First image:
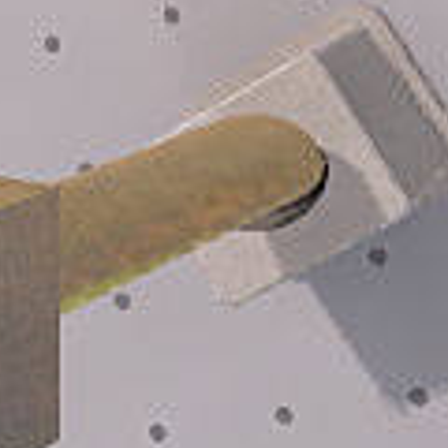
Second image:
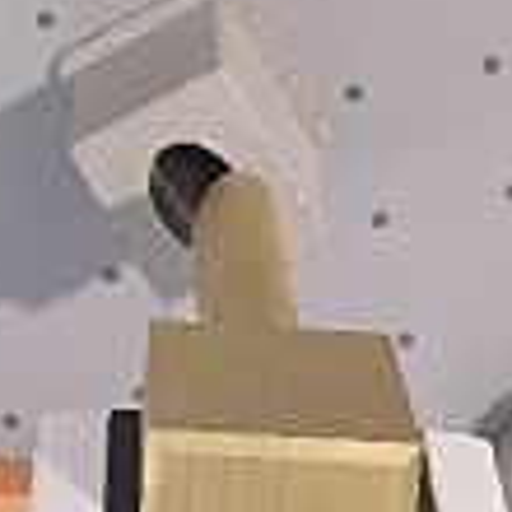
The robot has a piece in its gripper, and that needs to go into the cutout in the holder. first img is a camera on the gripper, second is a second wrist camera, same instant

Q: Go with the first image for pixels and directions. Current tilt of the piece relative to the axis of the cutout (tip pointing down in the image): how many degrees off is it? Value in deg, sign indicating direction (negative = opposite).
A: 0
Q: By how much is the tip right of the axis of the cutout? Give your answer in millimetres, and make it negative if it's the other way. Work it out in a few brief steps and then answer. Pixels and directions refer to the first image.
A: Tip at (261, 157), cutout at (268, 182)
Gap along the axis ≈ 5.6 mm
Pushed straight in, it lands at (276, 146)
Its miss has a component of 8.9 px right
Scale that way ≈ 10.64 px/mm
Offset = 8.9 / 10.64 = 0.8 mm
Answer: 0.8
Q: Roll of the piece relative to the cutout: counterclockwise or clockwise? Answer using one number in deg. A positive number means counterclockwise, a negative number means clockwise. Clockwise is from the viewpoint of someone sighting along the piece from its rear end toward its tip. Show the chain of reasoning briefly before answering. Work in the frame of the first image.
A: Across its tip, its midline runs from (261, 200) to (261, 113)
Matched to the cutout, that would run from (284, 196) to (239, 118)
So it's rolled about 34° clockwise
Answer: -34
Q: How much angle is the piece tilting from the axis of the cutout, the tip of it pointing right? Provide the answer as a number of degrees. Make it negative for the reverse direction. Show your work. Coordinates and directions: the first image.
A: Tip at (261, 157)
30 mm back along its center line: (112, 221)
If it were straight, that would be at (162, 228)
The difference has a component of 51.2 px left
At about 12.46 px/mm, that's 51.2 / 12.46 = 4.1 mm
Its rear end leans asin(4.1 / 30) = 8° that way, so its tip points right
Answer: 8
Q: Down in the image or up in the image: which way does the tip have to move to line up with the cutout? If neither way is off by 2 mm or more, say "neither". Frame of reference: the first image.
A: down
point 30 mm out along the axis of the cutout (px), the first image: (173, 255)
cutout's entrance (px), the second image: (199, 199)
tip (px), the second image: (237, 233)
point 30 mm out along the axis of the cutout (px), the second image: (201, 339)
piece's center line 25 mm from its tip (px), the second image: (246, 315)
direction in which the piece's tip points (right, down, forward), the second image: [-0.08, -0.23, 0.97]
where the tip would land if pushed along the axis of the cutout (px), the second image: (236, 209)
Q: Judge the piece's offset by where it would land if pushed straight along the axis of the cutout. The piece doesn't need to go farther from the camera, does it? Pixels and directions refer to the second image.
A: No, it doesn't.
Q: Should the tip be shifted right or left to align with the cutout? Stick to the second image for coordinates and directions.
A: left
